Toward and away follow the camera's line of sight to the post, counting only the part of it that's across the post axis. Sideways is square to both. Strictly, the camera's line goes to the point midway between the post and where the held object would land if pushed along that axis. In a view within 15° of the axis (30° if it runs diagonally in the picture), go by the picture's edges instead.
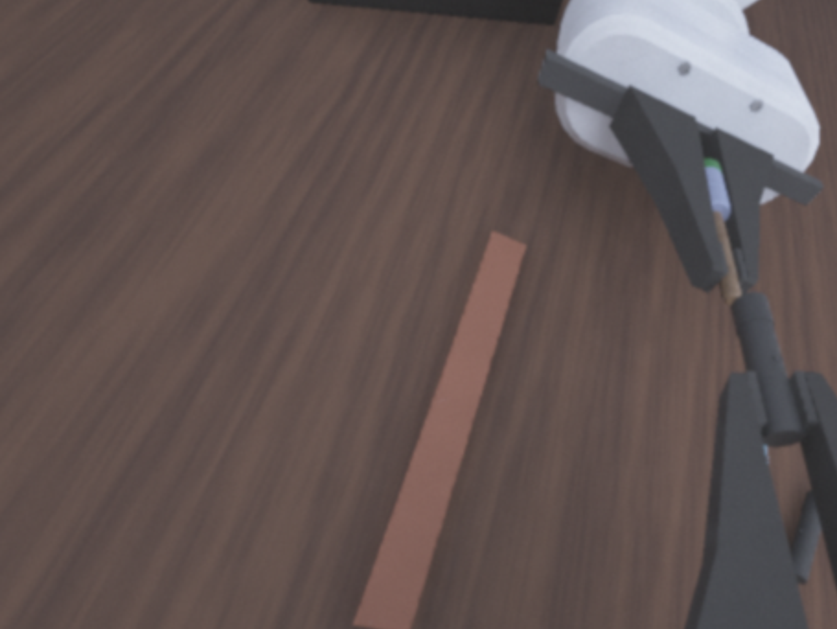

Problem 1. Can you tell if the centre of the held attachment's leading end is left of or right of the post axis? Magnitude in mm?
Right, 3.8 mm

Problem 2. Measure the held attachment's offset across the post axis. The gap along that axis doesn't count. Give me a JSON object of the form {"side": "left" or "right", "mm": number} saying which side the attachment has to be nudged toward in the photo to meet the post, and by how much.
{"side": "left", "mm": 3.8}

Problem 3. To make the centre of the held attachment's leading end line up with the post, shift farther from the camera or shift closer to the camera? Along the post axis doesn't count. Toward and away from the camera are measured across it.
Farther

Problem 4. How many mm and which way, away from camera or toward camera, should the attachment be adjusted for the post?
9.2 mm away from the camera.

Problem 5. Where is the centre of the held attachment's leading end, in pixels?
(748, 303)

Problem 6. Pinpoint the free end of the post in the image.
(733, 300)

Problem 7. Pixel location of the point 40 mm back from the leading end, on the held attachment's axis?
(781, 434)

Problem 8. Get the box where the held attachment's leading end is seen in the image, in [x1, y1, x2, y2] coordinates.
[730, 291, 767, 314]

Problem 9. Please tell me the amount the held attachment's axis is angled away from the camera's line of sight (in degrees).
50°

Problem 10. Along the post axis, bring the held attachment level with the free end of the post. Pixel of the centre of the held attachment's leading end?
(741, 276)
